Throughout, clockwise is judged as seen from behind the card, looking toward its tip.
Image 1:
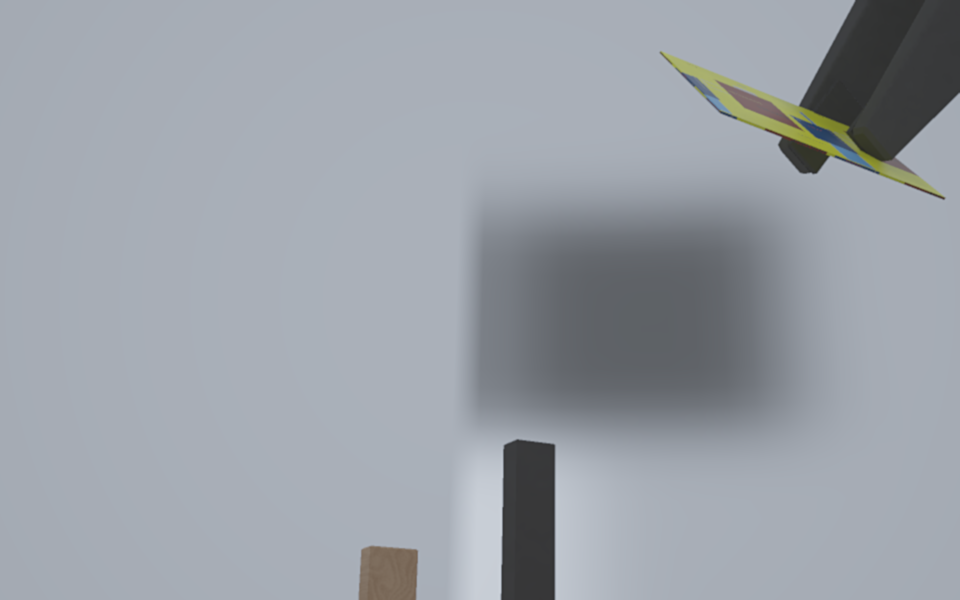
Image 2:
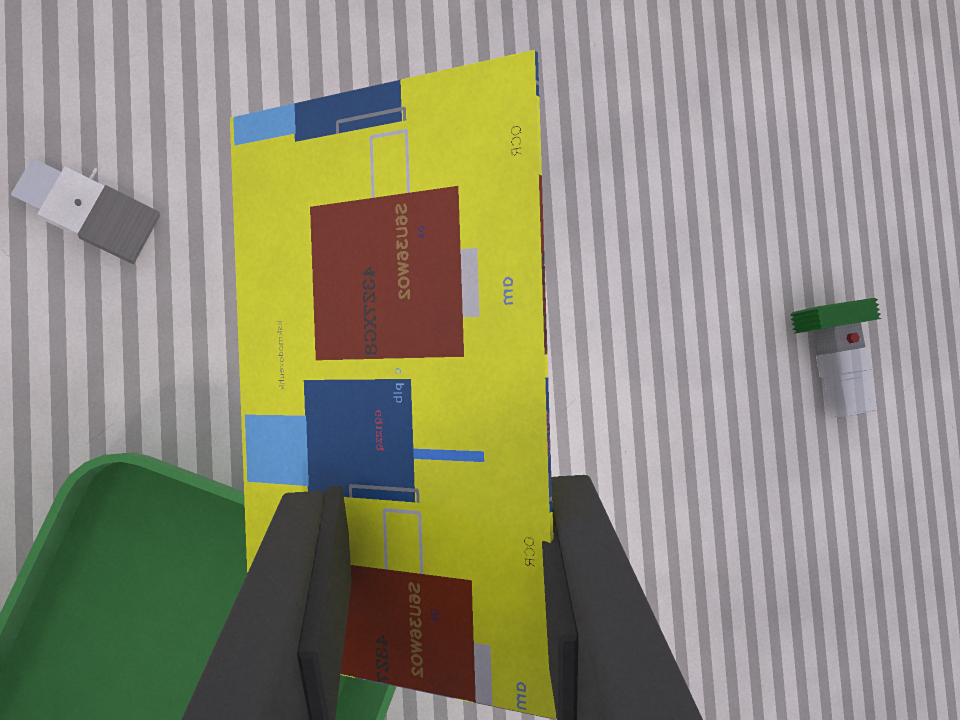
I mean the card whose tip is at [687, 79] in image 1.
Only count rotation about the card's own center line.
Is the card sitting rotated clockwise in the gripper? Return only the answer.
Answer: No
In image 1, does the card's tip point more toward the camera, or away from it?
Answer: Toward
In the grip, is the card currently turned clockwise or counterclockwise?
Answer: Counterclockwise
